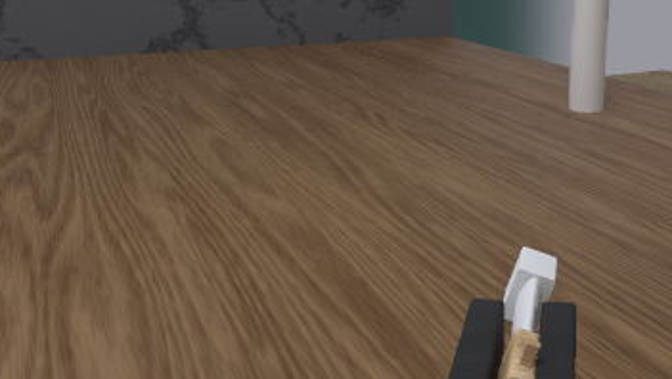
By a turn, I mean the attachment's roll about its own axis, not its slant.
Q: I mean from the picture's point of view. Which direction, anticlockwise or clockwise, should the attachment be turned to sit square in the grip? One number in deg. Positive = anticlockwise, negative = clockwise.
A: 18.7
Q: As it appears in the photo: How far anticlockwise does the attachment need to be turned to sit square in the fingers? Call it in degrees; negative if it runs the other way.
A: 18.7
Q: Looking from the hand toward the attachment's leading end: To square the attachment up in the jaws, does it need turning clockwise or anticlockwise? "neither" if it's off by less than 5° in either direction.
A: anticlockwise
